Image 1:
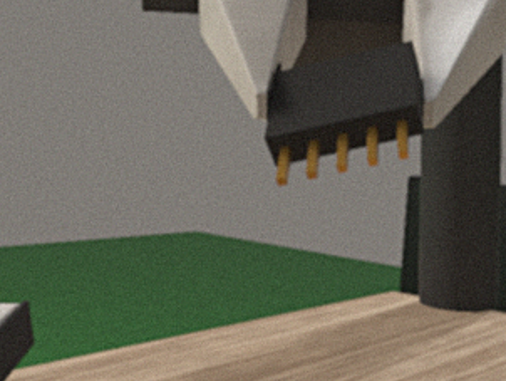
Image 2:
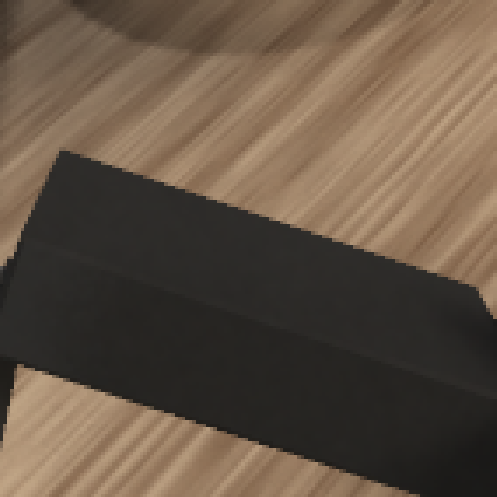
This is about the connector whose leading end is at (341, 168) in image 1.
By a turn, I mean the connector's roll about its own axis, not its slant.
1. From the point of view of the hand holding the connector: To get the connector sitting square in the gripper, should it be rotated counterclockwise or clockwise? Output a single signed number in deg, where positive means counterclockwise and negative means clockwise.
17.7
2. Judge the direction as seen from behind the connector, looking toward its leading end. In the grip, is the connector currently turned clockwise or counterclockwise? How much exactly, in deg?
clockwise, 17.7°
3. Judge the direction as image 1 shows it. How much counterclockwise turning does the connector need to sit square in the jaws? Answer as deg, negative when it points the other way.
-17.7
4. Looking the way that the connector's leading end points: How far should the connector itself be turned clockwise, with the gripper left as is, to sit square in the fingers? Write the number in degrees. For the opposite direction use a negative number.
-17.7
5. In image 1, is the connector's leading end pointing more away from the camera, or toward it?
toward
